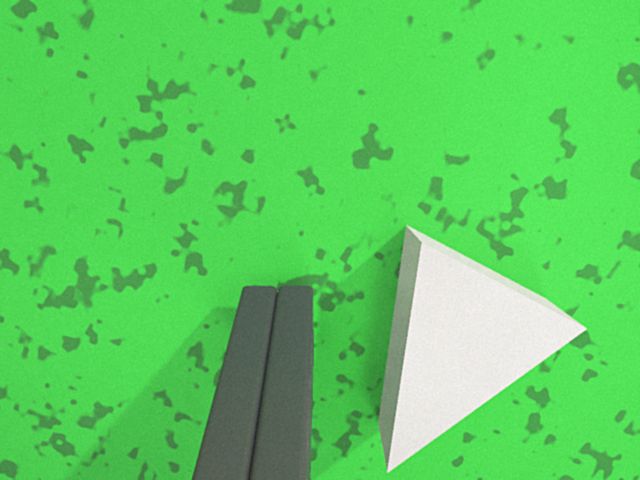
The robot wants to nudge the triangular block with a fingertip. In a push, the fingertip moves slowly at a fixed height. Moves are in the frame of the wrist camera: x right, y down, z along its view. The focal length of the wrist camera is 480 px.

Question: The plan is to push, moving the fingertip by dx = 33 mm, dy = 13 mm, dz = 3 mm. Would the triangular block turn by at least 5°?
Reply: Yes

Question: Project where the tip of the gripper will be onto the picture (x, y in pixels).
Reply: [424, 379]

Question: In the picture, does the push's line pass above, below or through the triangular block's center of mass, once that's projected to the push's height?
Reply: Below it
